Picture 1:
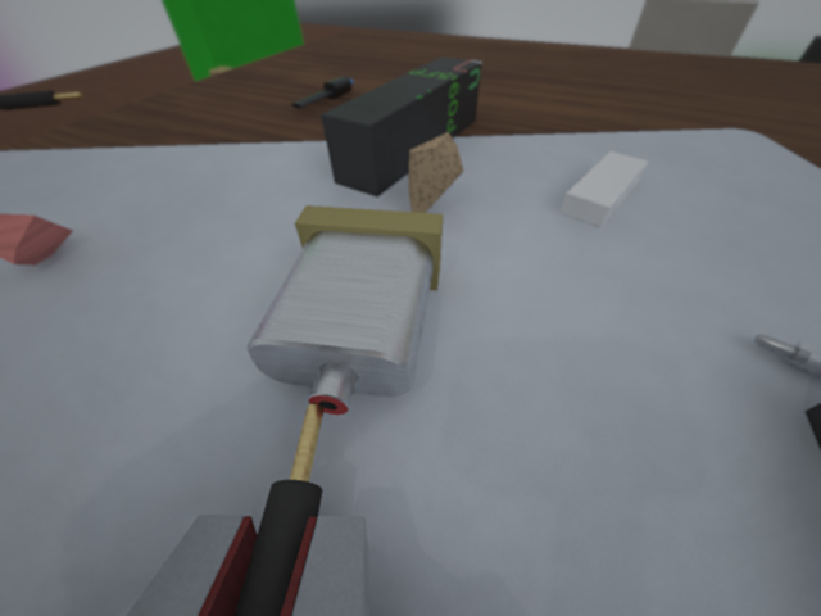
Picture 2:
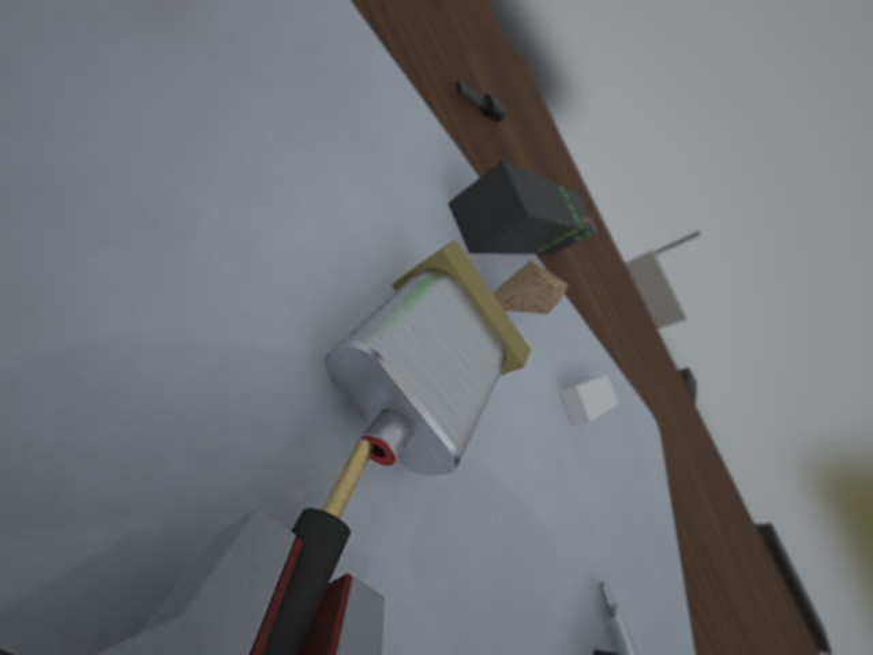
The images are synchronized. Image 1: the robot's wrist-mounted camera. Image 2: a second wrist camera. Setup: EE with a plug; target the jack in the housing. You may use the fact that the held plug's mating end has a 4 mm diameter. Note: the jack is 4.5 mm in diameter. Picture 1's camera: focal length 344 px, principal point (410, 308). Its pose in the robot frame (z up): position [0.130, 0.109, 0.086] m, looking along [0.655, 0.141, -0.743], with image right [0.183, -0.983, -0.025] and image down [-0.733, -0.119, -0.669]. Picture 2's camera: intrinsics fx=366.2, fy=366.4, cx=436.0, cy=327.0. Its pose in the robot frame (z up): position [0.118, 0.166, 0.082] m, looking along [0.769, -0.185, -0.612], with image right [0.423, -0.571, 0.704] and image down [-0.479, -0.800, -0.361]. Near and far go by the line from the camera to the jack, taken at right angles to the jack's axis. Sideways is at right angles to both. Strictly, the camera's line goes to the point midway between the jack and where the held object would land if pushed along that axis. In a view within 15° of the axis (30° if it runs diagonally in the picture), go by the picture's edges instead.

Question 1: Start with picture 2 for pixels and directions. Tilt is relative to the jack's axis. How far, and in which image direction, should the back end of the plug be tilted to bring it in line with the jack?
9.1° to the left
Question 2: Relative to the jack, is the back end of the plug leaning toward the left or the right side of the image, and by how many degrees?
Toward the right side, 9.1 degrees
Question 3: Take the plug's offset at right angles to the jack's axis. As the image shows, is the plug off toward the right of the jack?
No
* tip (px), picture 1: (316, 406)
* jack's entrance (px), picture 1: (328, 405)
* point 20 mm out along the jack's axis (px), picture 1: (296, 500)
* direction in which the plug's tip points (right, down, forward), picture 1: [0.01, -0.70, 0.72]
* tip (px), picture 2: (366, 442)
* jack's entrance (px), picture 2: (377, 450)
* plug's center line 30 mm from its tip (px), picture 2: (289, 596)
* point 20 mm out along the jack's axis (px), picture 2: (319, 533)
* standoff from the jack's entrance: 0 mm
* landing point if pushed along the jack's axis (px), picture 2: (367, 441)
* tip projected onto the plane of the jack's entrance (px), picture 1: (316, 404)
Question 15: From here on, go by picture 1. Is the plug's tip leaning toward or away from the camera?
It's leaning away from the camera.
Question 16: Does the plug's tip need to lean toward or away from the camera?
It needs to lean toward the camera.
